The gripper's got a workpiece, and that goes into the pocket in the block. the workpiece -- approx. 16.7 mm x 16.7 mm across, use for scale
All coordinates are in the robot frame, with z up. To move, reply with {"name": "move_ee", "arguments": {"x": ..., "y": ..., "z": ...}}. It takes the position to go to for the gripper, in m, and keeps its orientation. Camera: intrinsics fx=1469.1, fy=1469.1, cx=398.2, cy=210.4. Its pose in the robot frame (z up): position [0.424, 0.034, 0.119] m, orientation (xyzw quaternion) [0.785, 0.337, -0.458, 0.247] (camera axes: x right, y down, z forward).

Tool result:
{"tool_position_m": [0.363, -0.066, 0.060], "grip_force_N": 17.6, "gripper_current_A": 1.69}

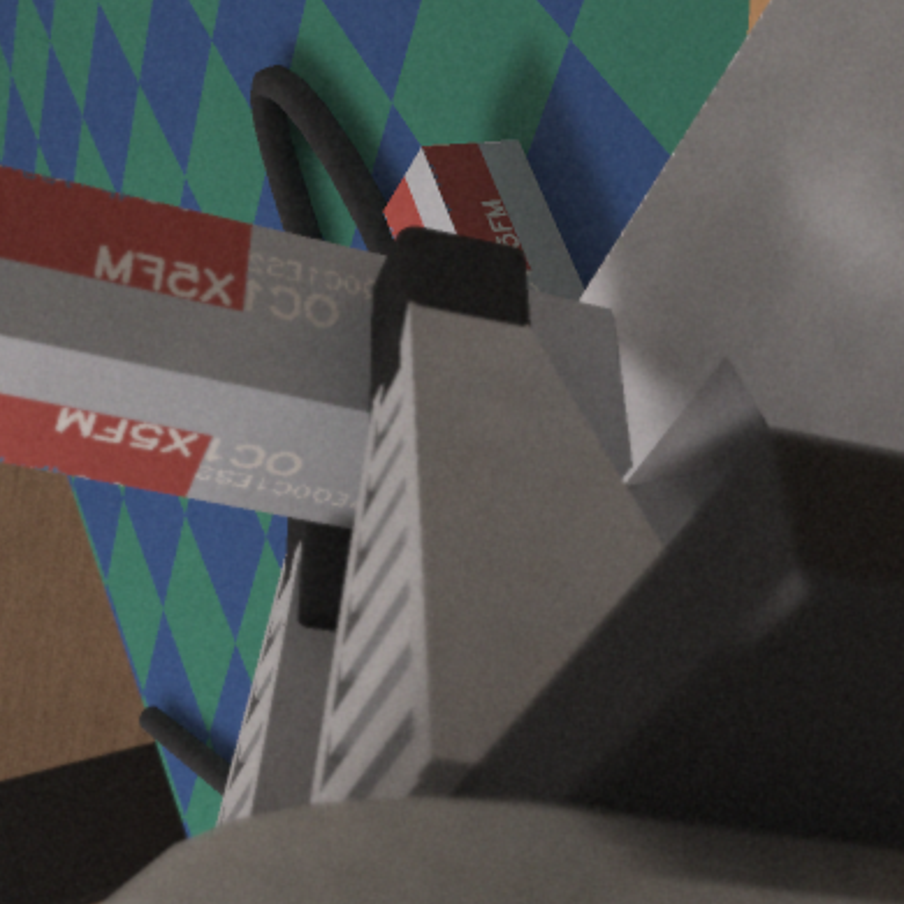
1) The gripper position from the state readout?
[0.363, -0.066, 0.060]
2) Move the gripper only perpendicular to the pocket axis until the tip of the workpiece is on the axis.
{"name": "move_ee", "arguments": {"x": 0.374, "y": -0.066, "z": 0.060}}
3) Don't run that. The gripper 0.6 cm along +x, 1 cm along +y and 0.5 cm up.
{"name": "move_ee", "arguments": {"x": 0.369, "y": -0.056, "z": 0.065}}
